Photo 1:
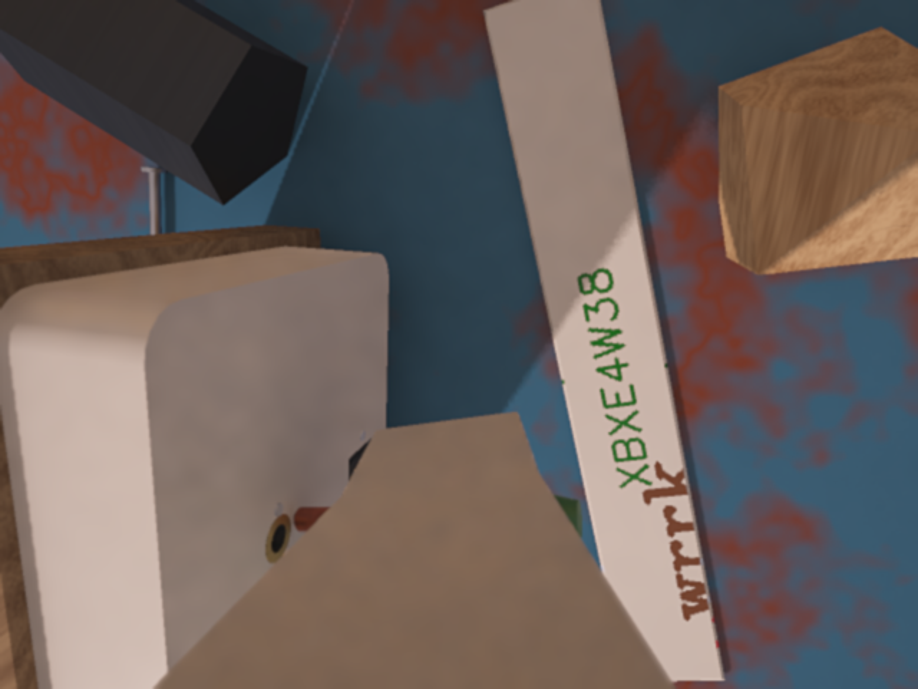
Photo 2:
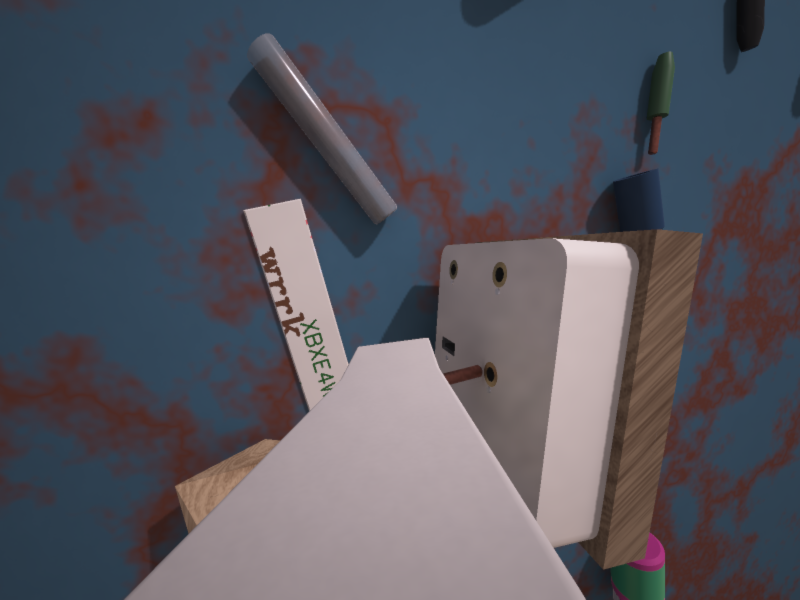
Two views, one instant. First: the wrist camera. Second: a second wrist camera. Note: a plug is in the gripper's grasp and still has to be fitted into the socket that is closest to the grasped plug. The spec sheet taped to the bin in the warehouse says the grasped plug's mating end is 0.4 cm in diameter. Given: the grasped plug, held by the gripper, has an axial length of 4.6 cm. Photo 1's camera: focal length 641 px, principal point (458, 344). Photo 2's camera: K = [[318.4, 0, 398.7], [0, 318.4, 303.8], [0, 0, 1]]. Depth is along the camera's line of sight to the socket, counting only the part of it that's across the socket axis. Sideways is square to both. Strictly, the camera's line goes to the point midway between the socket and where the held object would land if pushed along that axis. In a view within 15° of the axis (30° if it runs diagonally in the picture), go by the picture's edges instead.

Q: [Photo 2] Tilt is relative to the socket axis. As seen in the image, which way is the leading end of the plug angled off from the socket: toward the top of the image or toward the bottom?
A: top

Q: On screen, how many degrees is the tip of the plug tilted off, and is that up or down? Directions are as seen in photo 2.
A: 10°, up

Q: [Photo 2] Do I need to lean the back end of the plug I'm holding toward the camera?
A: Yes.

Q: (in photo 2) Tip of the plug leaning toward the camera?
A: Yes

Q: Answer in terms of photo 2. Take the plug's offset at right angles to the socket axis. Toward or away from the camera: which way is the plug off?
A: Away from the camera

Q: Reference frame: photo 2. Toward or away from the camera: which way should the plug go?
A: Toward the camera

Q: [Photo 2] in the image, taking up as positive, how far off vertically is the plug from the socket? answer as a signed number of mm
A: +1 mm
